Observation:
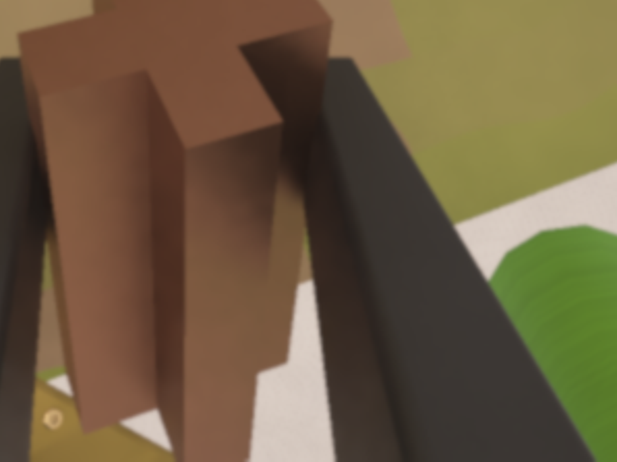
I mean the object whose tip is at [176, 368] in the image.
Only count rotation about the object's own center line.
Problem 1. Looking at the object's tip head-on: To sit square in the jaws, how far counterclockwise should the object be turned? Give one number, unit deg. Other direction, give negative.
18.9
